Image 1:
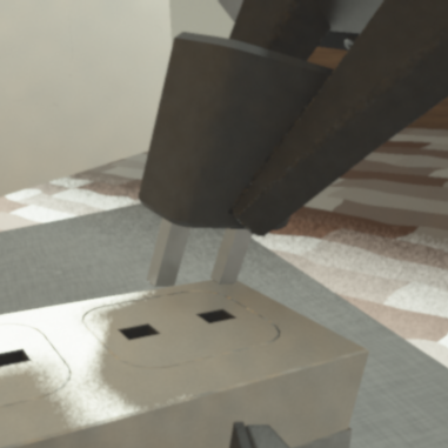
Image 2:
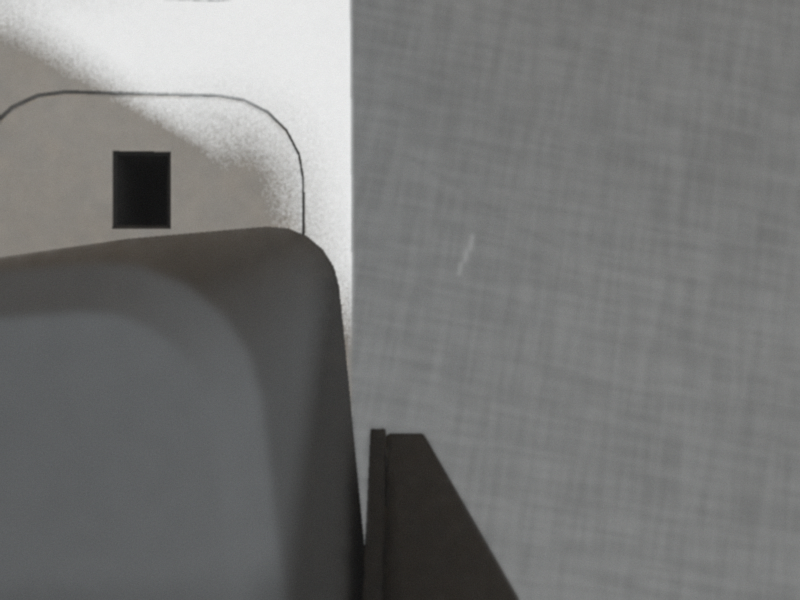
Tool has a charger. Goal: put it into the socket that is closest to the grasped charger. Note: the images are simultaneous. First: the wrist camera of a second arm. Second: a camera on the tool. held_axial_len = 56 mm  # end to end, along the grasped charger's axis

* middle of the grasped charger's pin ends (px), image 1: (192, 282)
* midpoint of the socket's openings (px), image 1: (178, 323)
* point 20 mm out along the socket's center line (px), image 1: (185, 243)
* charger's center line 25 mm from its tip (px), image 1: (220, 191)
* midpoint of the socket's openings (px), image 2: (141, 292)
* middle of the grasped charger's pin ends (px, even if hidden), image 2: (267, 409)
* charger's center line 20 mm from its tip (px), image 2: (226, 476)
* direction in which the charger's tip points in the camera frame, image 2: [0.00, -0.13, 0.99]
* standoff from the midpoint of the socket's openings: 3.9 mm
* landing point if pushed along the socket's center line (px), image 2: (270, 405)
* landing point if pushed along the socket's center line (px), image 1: (191, 296)
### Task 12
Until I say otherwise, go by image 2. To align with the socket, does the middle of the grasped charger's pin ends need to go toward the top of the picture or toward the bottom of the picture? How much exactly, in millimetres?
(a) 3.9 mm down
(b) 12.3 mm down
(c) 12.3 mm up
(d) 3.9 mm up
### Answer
c
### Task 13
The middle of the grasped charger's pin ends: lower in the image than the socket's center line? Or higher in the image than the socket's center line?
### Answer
lower
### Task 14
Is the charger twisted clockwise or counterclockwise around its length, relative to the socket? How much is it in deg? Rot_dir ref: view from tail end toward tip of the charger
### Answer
counterclockwise, 5°
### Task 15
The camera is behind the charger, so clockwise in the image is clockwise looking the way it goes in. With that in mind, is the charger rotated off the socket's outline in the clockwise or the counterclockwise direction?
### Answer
It's rotated off in the counterclockwise direction.
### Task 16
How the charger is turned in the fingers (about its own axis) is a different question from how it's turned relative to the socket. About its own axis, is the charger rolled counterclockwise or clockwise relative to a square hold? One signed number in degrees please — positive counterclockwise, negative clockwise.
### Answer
5
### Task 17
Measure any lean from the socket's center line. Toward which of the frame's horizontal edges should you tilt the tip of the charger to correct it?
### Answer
Toward the bottom edge
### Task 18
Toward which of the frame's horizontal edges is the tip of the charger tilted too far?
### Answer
Toward the top edge
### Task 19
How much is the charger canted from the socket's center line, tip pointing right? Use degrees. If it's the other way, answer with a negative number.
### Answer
6
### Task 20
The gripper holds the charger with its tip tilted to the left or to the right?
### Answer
The tip is tilted to the right.
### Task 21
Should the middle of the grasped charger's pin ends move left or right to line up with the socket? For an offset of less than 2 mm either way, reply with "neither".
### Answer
left
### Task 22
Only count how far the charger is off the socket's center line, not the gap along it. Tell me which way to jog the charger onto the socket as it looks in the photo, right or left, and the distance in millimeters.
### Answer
Left, 13.7 millimeters
